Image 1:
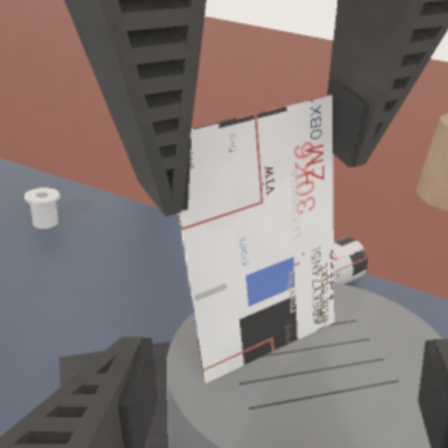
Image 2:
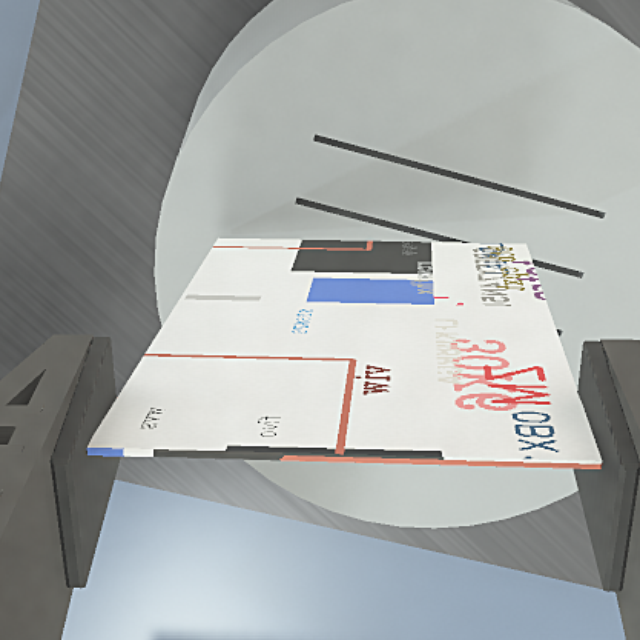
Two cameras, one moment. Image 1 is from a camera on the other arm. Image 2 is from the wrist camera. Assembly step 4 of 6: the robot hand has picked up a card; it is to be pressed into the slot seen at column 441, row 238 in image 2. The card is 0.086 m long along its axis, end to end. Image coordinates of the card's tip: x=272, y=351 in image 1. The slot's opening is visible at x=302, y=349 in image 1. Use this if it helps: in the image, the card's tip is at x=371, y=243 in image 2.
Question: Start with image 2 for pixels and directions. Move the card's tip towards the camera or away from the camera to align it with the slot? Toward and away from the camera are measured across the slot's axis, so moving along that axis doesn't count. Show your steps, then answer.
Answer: Image 2: leading end at x=371, y=243, slot at x=441, y=238
Image 1: leading end at x=272, y=351, slot at x=302, y=349
Let g be the gap along the axis, d the offset away from image 2's camera, and s the offset to the right in image 2
s ≈ -12.2 mm
In image 2 it looks -3.4 mm out along the axis: 0.35 g + 0.93 d + 0.08 s = -3.4
In image 1 it looks -1.7 mm out along the axis: 0.77 g - 0.35 d + 0.53 s = -1.7
Solving: g = 4.3 mm, d = -4.2 mm
Final answer: Away
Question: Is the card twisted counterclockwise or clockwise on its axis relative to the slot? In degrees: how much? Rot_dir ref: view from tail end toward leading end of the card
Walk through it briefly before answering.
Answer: Across its leading end, its midline runs from x=226, y=240 to x=518, y=245
Matched to the slot, that would run from x=231, y=201 to x=511, y=284
So it's rolled about 16° counterclockwise
Final answer: Counterclockwise, 16°
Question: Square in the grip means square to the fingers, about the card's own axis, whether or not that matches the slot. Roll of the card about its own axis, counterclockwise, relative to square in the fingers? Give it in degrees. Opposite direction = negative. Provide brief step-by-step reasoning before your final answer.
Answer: Across its leading end, its midline runs from x=226, y=240 to x=518, y=245
Square in the fingers, that would run from x=226, y=239 to x=518, y=246
So it's rolled about 0°
Final answer: 0
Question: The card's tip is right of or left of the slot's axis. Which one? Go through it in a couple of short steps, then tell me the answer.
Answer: Leading end at x=371, y=243, slot at x=441, y=238
Gap along the axis ≈ 4.2 mm
Pushed straight in, it lands at x=369, y=235
Its miss has a component of 68.3 px left
Scale that way ≈ 5.58 px/mm
Offset = 68.3 / 5.58 = 12.2 mm
Final answer: Left
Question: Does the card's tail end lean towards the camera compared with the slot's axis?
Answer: Yes
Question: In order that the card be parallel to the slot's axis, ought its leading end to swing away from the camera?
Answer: No
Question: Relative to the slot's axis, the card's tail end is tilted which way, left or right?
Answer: Left
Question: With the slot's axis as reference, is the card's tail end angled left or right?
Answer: Left
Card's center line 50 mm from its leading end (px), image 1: x=263, y=225
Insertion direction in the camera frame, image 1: [-0.09, 0.86, 0.51]
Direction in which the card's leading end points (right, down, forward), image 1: [0.04, 0.86, 0.51]
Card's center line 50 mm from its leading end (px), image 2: x=357, y=340
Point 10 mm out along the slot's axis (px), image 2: x=448, y=257
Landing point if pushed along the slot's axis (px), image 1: x=272, y=360
